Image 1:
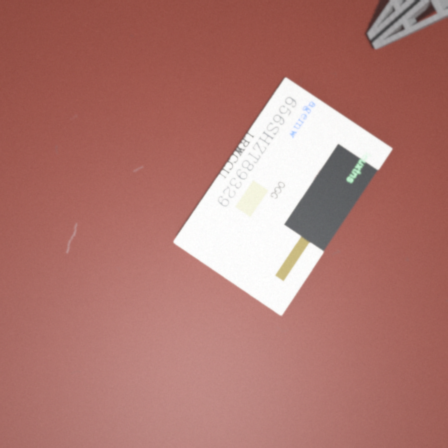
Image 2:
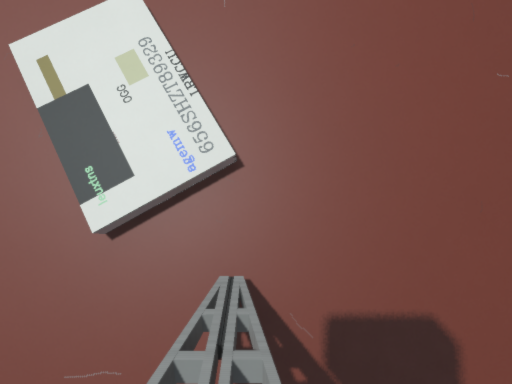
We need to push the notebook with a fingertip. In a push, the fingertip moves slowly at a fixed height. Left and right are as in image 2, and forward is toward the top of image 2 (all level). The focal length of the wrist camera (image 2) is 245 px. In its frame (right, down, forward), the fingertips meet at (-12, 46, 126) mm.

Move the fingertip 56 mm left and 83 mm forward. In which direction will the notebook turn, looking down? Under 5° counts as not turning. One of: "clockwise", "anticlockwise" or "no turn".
no turn

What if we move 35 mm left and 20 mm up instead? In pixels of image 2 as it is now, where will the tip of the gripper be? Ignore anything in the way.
(146, 289)

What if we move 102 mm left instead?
(34, 282)
